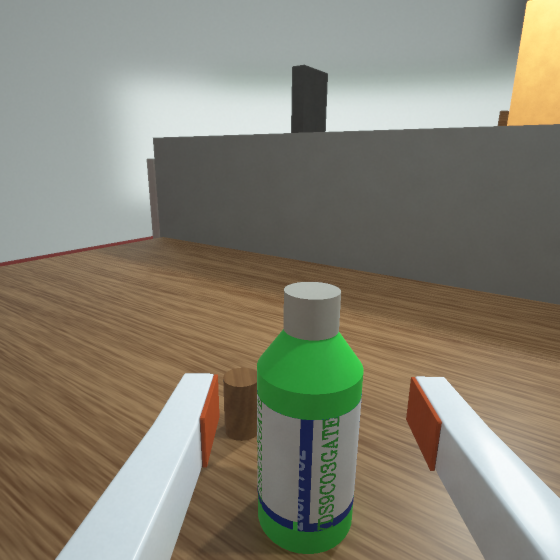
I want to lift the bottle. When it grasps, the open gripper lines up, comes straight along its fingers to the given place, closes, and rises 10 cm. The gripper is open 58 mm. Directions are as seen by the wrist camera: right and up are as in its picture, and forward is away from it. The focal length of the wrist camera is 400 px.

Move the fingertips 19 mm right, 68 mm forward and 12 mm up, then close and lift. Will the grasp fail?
Yes.
